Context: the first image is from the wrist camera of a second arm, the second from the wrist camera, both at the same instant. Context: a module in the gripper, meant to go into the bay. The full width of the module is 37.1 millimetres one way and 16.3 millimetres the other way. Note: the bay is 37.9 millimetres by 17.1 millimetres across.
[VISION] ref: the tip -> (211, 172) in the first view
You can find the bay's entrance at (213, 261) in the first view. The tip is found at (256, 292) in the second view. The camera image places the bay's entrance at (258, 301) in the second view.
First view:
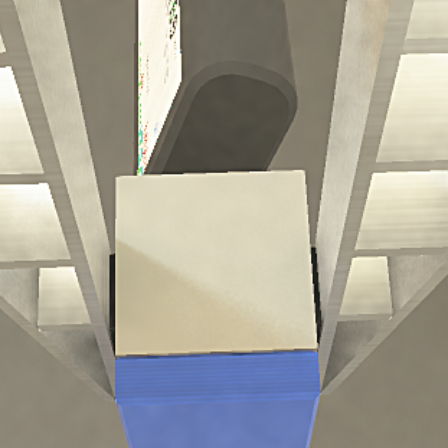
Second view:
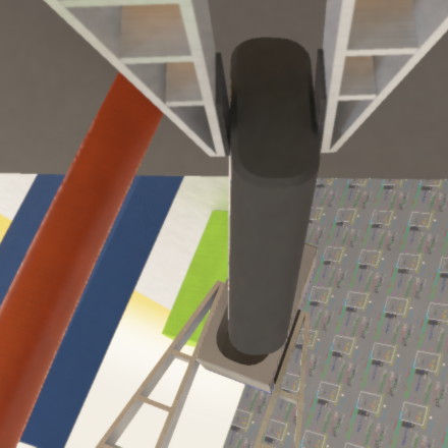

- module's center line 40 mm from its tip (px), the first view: (202, 11)
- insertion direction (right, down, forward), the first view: [0.03, 0.94, -0.35]
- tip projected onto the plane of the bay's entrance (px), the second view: (258, 302)
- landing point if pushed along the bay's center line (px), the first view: (214, 260)
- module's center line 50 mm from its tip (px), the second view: (265, 199)
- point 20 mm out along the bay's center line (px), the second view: (256, 287)
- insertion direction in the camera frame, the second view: [0.00, 0.40, 0.92]
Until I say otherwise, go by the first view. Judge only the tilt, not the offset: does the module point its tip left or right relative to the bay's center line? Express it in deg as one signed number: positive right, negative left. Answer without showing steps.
0.8
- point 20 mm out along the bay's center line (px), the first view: (209, 144)
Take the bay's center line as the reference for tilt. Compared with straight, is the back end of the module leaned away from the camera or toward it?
Away from the camera
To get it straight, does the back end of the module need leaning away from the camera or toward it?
Toward the camera
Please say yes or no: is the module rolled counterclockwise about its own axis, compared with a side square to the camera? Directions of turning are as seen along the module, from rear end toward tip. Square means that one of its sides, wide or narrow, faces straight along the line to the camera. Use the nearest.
yes
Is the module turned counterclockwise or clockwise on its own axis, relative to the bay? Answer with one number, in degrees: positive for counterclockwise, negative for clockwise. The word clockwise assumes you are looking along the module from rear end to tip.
22.0
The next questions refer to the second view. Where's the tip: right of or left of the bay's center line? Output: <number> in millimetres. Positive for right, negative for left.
0
